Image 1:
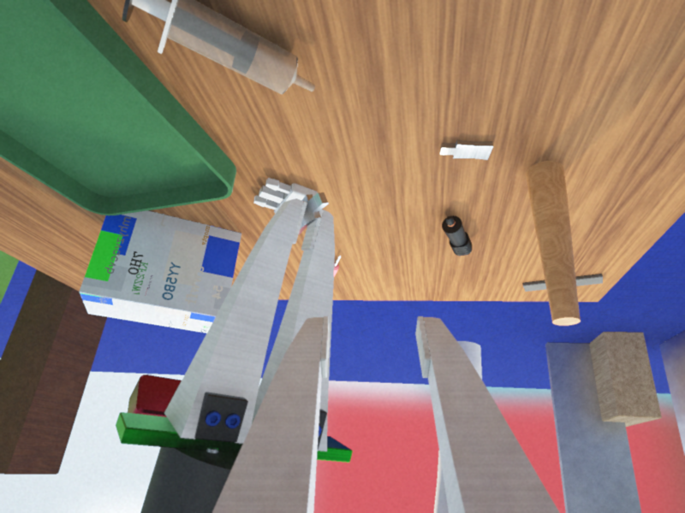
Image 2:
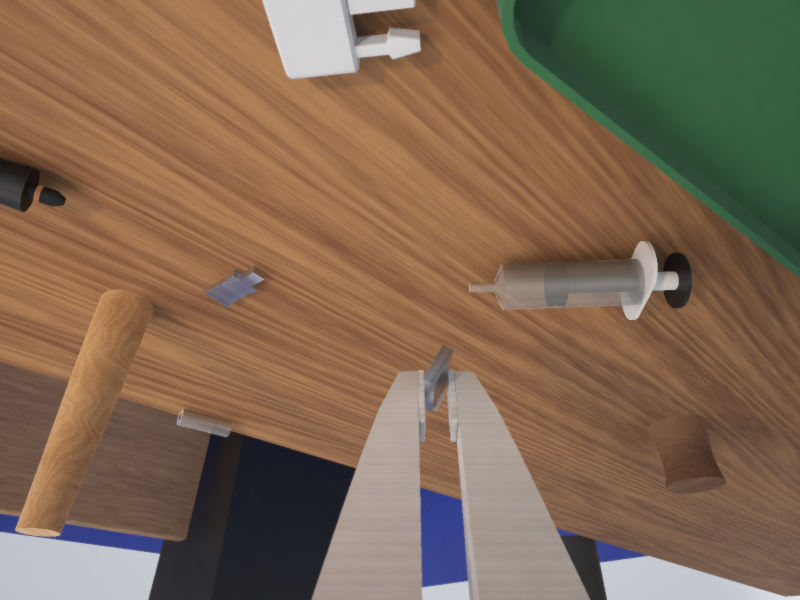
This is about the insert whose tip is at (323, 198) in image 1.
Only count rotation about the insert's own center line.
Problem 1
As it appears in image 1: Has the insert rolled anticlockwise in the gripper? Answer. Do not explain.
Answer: Yes
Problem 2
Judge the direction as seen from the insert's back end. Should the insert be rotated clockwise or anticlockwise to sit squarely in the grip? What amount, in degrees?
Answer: Anticlockwise, 30 degrees
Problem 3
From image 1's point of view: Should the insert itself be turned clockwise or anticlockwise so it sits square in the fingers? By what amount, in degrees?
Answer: Clockwise, 30 degrees
